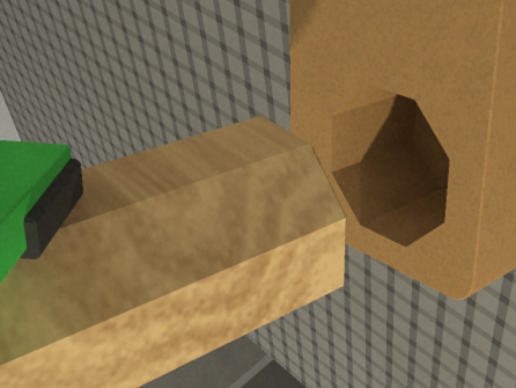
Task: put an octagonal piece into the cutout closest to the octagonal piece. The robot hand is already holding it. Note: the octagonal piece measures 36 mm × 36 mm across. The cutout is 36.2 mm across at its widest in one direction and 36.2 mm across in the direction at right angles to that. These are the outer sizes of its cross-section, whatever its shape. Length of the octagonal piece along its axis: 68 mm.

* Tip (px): (290, 209)
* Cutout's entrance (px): (385, 166)
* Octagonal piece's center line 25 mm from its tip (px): (177, 254)
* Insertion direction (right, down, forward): [0.69, -0.27, 0.67]
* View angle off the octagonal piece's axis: 60°
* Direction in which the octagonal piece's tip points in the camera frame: [0.75, -0.29, 0.60]
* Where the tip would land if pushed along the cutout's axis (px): (401, 165)

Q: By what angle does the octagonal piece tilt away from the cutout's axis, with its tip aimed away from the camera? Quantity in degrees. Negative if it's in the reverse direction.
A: -5

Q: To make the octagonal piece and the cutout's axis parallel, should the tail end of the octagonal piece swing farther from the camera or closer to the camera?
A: Closer

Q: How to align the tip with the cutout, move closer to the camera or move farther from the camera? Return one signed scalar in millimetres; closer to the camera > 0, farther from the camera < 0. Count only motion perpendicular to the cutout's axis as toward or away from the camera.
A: -5.0
